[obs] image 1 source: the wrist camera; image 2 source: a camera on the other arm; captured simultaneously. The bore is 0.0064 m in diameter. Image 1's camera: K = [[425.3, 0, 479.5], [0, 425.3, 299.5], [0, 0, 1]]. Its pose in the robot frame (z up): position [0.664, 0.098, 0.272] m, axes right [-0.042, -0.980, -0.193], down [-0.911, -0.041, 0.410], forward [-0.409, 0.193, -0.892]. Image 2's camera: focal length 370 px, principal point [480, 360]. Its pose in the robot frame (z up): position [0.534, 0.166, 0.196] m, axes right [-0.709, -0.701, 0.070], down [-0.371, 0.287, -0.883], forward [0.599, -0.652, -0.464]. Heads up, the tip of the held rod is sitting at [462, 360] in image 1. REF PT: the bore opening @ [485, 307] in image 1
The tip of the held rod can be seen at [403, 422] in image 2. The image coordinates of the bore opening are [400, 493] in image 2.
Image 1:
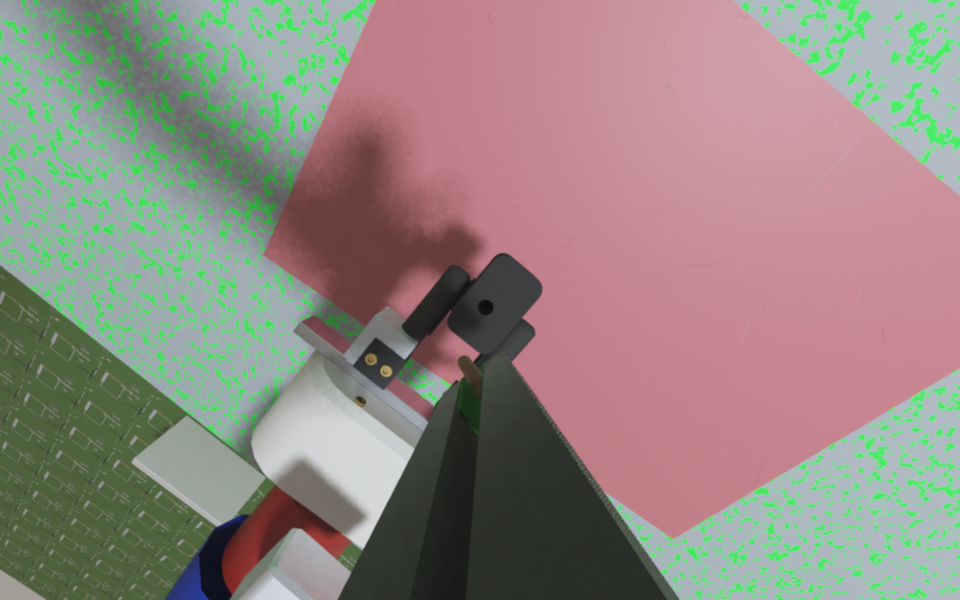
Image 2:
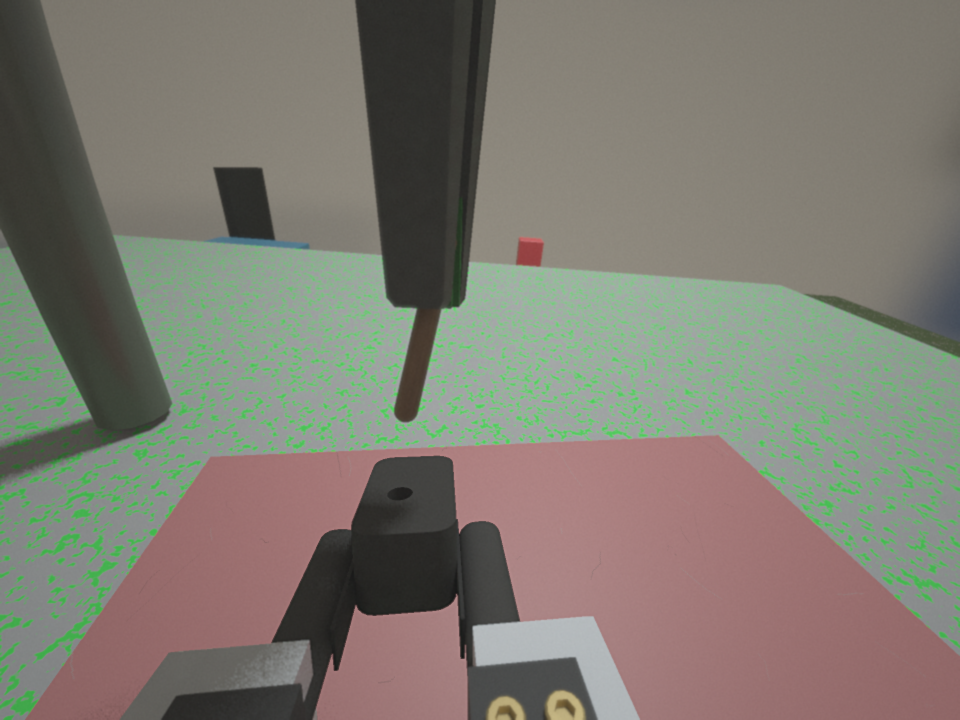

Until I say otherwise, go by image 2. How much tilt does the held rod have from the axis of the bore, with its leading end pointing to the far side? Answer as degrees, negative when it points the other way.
-7.2
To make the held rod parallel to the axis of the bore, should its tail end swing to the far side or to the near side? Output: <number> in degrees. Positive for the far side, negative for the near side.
-7.2
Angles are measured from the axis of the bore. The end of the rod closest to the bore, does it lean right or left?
It leans left.
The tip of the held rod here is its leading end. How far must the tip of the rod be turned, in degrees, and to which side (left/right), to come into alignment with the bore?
14.5 degrees, right
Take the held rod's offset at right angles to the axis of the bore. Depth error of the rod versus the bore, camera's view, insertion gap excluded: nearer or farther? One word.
nearer
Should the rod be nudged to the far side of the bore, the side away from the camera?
Yes
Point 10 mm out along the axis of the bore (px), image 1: [485, 312]
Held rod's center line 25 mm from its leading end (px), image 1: [481, 387]
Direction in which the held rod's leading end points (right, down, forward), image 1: [-0.25, -0.19, 0.95]
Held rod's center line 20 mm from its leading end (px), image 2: [425, 325]
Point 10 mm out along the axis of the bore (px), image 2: [398, 456]
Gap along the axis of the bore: 24 mm
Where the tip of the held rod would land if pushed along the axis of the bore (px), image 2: [407, 531]
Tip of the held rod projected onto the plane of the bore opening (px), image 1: [466, 341]
